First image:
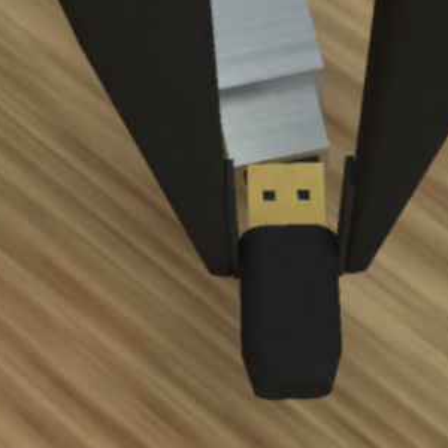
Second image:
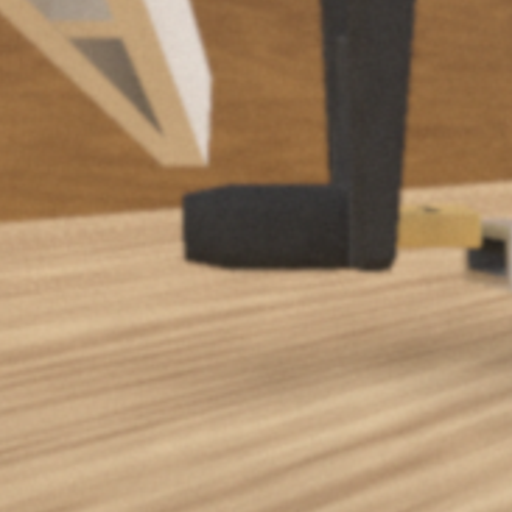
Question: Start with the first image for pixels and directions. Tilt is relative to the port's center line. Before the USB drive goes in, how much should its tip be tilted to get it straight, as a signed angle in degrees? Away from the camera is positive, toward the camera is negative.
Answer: -2°

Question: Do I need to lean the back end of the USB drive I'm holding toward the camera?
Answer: No.

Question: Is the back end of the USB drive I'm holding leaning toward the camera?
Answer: Yes.

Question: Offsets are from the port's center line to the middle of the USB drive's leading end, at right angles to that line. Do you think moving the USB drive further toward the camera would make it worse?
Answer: Yes

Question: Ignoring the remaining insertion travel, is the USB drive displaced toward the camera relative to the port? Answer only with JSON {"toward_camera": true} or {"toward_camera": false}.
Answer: {"toward_camera": true}

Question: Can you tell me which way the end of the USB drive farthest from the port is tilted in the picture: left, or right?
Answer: Left

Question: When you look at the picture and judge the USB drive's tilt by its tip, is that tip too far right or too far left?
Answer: The tip is too far right.

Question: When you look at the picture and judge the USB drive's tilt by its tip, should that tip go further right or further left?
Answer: The tip should go further left.
